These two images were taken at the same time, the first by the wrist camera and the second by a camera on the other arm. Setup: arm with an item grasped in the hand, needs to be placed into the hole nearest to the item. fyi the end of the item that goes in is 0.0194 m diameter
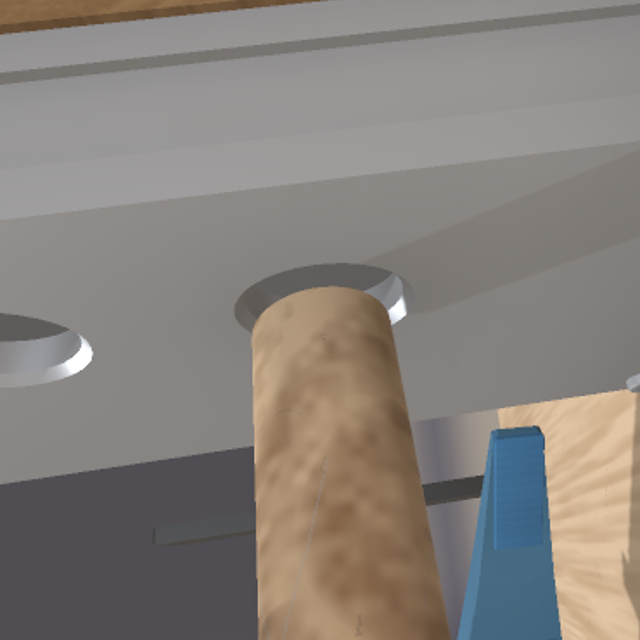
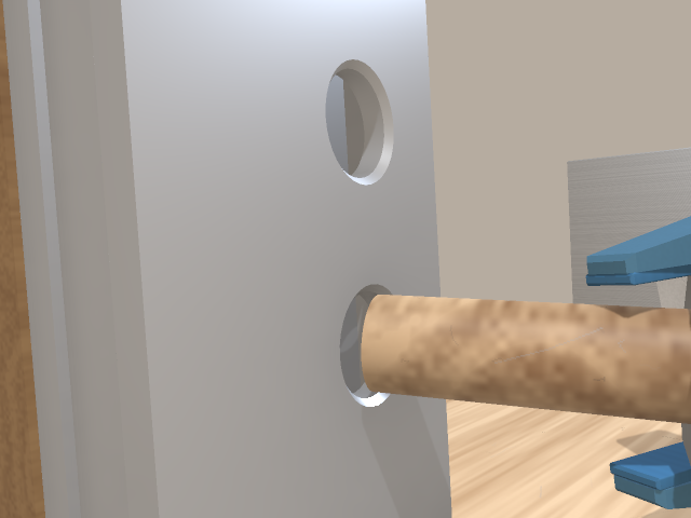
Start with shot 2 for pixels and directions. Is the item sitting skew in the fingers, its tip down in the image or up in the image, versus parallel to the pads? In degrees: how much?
up, 8°

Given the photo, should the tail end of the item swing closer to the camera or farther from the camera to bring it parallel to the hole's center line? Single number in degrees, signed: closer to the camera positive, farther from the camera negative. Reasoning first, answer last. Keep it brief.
If it were straight, the item would be seen about 58° from end-on
It's seen about 72° from end-on
Its tail end leans 72 - 58 = 14° farther from the camera, so its tip points closer to the camera
Answer: 14

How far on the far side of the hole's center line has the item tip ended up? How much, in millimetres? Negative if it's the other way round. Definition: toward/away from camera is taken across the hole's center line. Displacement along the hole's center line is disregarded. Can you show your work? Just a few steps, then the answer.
Shot 2: tip at [377, 342], hole at [374, 344]
Shot 1: tip at [322, 332], hole at [326, 307]
Let g be the gap along the axis, d the offset away from shot 2's camera, and s the offset downward in shot 2
s ≈ -0.5 mm
In shot 2 it looks 0.5 mm out along the axis: 0.85 g + 0.53 d = 0.5
In shot 1 it looks 3.5 mm out along the axis: 0.9 g - 0.43 d + 0.05 s = 3.5
Solving: g = 2.5 mm, d = -3.0 mm
Answer: -3.0

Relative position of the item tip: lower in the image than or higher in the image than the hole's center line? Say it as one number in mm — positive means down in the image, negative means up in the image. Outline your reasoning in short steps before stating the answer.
Tip at [377, 342], hole at [374, 344]
Gap along the axis ≈ 2.5 mm
Pushed straight in, it lands at [367, 342]
Its miss has a component of 2.2 px up in the image
Scale that way ≈ 4.95 px/mm
Offset = 2.2 / 4.95 = 0.4 mm
Answer: -0.4

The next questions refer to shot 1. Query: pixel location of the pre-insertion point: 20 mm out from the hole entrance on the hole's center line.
[335, 452]

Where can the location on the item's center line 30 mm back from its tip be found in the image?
[345, 545]

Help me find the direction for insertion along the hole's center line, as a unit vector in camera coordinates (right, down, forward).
[-0.15, -0.81, 0.57]

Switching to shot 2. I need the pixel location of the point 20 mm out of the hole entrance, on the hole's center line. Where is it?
[464, 350]

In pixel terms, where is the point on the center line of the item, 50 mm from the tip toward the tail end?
[651, 363]

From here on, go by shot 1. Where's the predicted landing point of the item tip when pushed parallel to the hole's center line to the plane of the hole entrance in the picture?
[321, 316]
